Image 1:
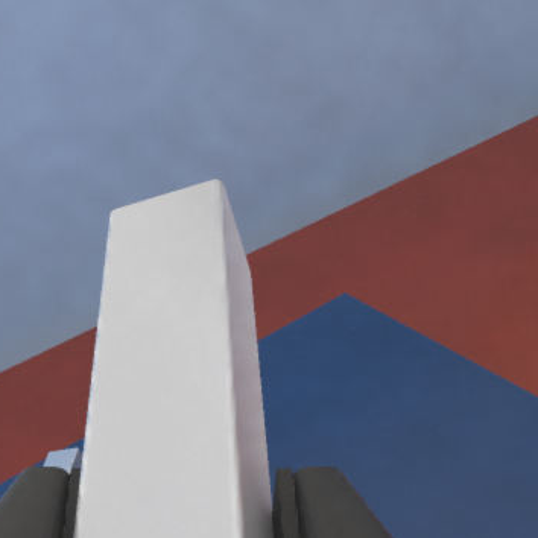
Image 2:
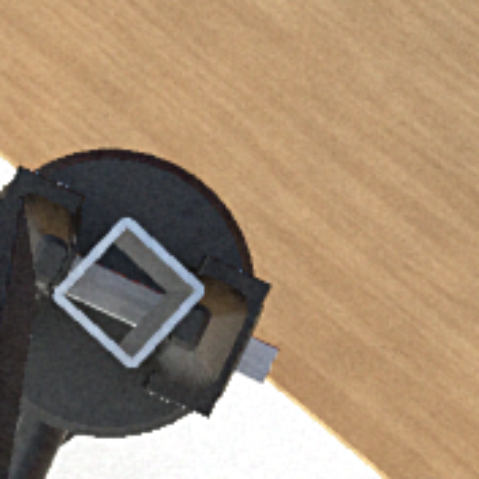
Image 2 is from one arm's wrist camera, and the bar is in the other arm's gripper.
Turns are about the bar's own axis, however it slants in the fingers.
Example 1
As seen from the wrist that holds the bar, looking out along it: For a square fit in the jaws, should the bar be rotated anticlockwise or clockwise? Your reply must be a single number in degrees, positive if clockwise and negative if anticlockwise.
18

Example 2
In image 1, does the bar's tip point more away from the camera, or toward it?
away

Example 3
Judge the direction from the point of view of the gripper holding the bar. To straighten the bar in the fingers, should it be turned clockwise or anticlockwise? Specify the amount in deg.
18 deg clockwise

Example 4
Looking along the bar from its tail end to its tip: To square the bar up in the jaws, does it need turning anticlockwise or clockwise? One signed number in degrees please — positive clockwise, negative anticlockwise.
18

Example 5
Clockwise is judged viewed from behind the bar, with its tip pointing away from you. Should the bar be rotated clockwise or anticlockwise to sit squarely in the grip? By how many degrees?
18 deg clockwise
